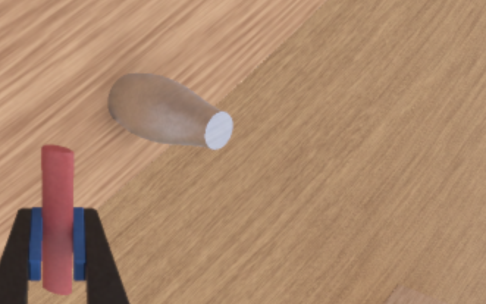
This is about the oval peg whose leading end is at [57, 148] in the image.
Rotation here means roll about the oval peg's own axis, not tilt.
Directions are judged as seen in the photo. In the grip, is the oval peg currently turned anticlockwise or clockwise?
clockwise
